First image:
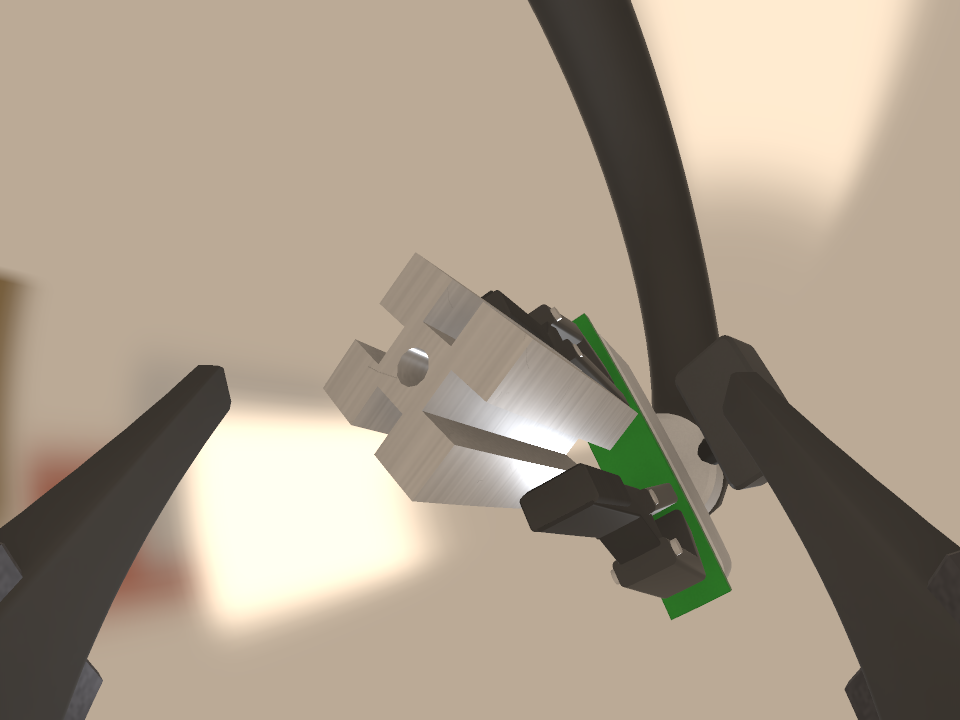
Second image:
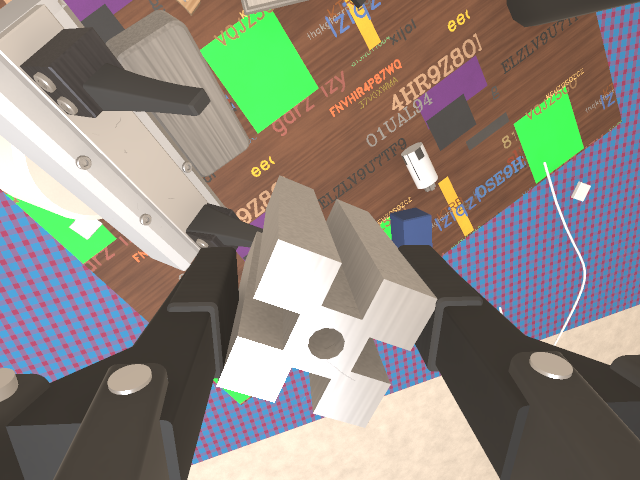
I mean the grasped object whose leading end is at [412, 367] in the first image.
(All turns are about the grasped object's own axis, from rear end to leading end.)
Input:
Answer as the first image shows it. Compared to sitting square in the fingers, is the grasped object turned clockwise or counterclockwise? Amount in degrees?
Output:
22.6 deg counterclockwise
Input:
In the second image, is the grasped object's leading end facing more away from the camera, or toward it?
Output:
Away
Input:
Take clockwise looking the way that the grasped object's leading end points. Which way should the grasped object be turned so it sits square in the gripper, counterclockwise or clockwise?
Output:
Counterclockwise
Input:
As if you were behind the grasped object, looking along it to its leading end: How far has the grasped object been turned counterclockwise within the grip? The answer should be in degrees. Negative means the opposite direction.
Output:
-22.6
